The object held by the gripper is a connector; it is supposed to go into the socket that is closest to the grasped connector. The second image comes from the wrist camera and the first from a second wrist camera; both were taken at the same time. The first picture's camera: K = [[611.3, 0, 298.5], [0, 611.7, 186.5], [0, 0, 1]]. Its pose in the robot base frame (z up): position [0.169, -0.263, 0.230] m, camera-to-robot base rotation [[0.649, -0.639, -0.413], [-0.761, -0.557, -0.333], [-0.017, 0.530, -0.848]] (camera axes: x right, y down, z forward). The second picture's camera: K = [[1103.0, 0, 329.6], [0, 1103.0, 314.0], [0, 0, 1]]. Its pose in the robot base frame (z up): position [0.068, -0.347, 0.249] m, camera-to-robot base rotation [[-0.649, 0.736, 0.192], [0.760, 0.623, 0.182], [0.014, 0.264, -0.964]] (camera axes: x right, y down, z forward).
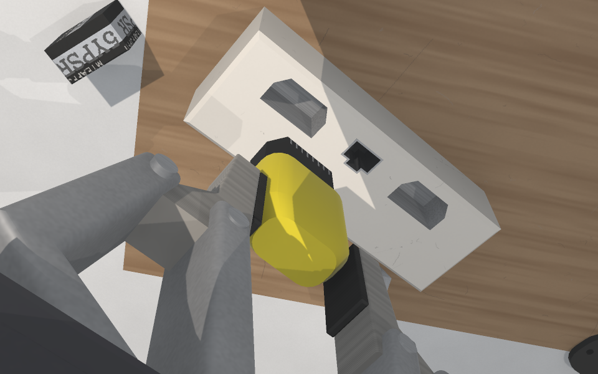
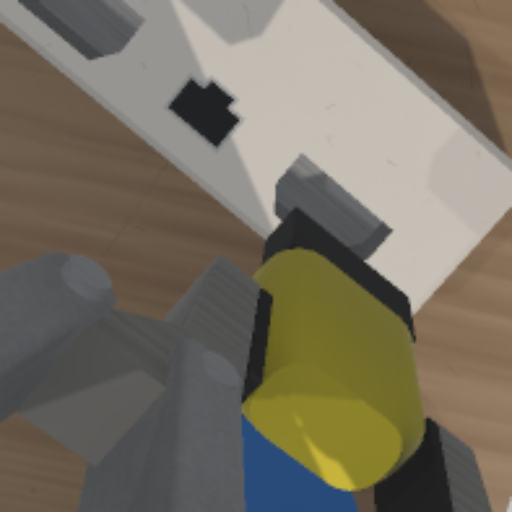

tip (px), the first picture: (295, 169)
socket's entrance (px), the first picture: (297, 106)
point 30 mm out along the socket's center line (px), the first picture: (295, 146)
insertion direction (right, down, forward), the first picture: [0.02, -0.53, 0.85]
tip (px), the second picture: (327, 279)
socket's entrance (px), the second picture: (326, 216)
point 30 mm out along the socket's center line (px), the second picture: (328, 247)
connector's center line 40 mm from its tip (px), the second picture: (326, 397)
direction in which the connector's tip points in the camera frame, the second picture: [0.00, -0.40, 0.92]
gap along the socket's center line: 47 mm
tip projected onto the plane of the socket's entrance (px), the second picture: (324, 224)
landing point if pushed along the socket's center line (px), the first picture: (298, 102)

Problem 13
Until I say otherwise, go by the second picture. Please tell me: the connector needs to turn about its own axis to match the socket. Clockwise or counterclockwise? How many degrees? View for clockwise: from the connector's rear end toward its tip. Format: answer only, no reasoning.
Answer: 0.0 deg

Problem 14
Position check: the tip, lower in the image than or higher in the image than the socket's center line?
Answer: lower

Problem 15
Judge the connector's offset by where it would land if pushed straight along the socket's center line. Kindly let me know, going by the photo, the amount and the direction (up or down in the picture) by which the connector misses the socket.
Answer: Down, 2 mm

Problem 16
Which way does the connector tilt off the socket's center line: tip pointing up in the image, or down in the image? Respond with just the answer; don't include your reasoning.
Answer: up
